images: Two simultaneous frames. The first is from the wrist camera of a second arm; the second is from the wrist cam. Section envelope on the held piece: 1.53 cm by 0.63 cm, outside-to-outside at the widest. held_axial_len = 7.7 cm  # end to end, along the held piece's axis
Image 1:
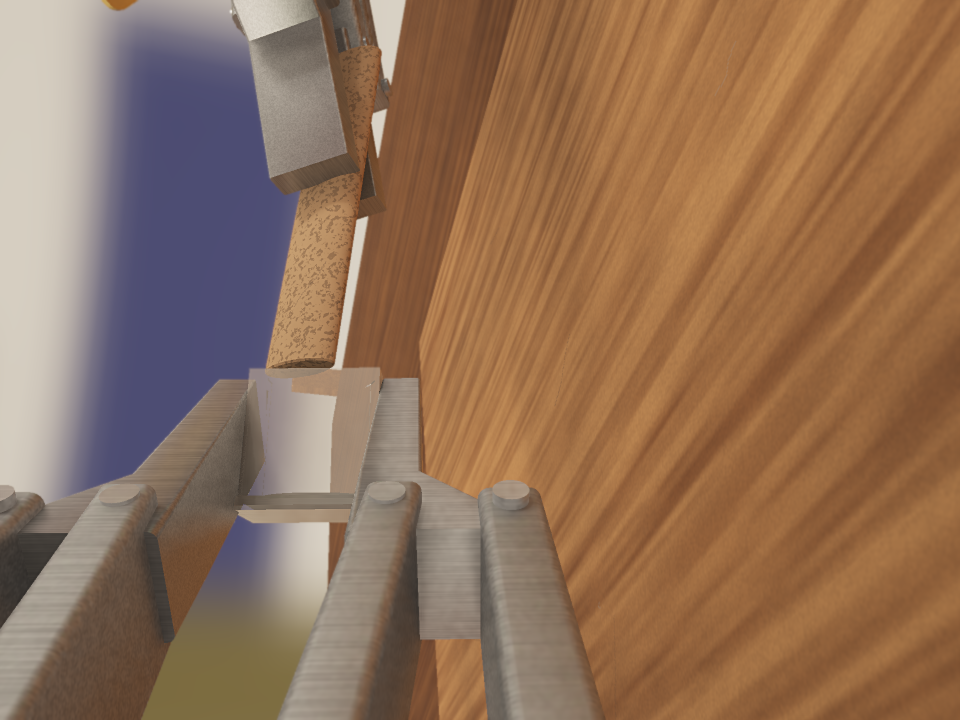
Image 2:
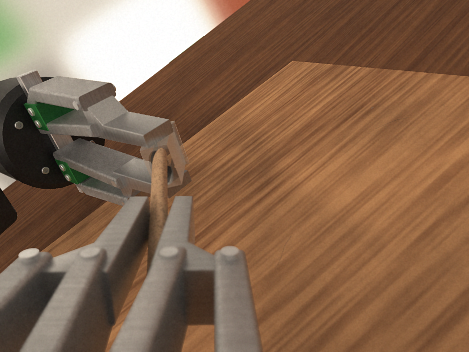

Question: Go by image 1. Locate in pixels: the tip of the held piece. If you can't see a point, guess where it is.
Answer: (299, 369)
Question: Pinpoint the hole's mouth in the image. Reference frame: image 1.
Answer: (321, 380)
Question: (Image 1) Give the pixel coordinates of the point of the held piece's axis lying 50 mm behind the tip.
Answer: (336, 154)
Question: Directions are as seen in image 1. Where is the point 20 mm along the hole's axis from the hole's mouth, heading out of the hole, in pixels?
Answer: (327, 278)
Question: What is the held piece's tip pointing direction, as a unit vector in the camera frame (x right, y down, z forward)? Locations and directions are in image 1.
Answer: [-0.05, 0.89, -0.44]
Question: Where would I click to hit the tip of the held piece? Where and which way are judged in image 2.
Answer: (159, 162)
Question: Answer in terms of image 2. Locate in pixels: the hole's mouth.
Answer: (161, 168)
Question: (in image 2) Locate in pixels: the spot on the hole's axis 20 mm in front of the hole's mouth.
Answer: (154, 191)
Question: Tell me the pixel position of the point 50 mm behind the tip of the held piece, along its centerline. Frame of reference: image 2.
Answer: (158, 235)
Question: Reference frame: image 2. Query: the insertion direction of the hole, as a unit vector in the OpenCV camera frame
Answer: [-0.03, -0.51, 0.86]
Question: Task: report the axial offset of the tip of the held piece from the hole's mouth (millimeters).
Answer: 2.4 mm
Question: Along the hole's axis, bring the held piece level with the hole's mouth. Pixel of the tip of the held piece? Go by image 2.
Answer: (160, 159)
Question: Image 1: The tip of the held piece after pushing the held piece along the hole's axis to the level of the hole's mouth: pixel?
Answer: (298, 382)
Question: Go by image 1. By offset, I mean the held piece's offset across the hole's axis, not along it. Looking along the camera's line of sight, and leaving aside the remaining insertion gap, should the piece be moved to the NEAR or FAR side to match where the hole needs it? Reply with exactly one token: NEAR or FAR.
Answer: NEAR
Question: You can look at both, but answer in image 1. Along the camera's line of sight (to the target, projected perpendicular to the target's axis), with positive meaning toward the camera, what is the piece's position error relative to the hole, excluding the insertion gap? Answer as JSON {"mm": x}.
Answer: {"mm": -2.0}
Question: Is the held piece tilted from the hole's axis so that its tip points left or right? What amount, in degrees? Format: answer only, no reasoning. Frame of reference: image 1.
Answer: Left, 5°
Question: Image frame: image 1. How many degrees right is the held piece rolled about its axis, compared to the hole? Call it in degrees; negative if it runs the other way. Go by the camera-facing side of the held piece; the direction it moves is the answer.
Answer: -29
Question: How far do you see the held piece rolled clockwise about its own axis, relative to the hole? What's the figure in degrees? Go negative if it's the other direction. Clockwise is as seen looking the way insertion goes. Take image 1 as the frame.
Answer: 29
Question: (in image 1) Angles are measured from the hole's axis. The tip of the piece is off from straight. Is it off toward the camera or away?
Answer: toward
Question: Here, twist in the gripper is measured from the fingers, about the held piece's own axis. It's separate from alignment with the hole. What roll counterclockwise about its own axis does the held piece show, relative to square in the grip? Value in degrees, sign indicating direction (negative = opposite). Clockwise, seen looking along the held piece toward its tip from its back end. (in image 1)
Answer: -15
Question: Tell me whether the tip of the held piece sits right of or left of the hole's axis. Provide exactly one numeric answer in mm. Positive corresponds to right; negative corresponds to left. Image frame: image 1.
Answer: -4.1
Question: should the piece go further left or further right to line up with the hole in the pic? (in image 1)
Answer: further right
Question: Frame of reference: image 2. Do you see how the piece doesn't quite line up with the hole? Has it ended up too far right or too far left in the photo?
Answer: It's ended up too far left.
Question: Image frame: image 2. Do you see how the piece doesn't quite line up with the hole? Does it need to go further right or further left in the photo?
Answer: It needs to go further right.
